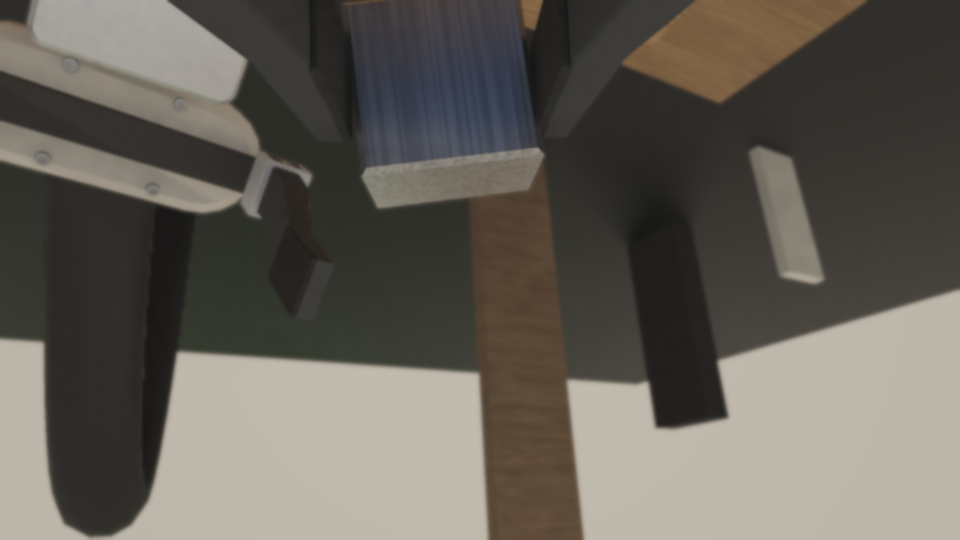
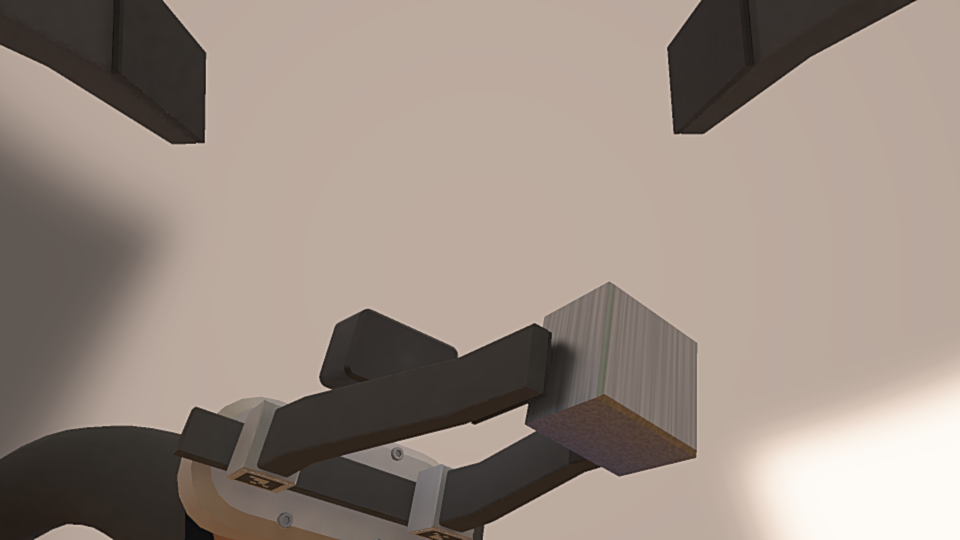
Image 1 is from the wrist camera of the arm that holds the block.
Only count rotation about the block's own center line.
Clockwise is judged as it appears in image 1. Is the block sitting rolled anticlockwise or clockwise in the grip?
anticlockwise
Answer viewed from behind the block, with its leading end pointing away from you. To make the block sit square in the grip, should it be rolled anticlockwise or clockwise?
clockwise
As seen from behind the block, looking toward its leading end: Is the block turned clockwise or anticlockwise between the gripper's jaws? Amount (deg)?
anticlockwise, 6°
